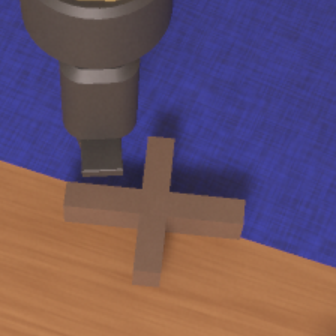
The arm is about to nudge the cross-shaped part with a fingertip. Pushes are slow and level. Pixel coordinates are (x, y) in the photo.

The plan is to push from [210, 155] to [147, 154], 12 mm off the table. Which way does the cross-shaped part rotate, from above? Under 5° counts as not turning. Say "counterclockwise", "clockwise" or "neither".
counterclockwise
